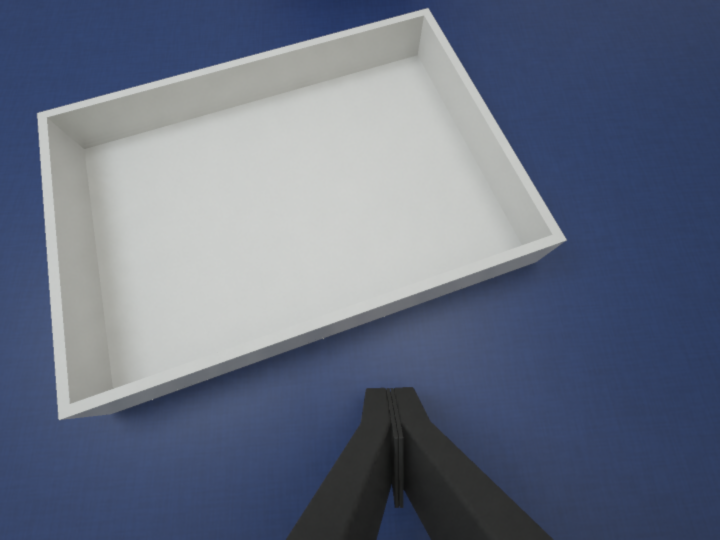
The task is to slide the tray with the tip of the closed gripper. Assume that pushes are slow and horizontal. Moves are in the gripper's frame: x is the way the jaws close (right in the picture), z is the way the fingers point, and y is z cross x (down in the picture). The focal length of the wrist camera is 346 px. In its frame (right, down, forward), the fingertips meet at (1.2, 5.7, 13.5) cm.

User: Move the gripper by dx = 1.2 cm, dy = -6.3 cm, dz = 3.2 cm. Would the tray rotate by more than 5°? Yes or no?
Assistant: Yes

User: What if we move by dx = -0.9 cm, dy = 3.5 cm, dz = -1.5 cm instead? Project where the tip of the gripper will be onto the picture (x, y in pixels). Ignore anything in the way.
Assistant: (369, 528)

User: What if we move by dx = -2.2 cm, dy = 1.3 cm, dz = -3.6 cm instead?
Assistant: (327, 530)
